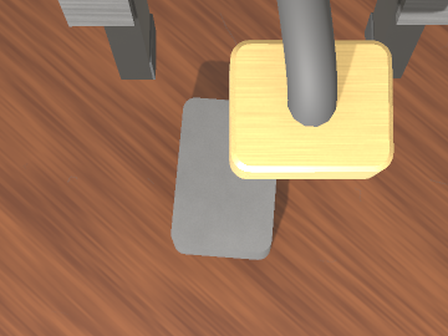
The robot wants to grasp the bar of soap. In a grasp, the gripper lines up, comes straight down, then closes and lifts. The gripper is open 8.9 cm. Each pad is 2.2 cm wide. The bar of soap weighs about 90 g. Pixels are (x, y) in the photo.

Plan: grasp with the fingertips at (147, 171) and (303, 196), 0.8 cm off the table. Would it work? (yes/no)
yes
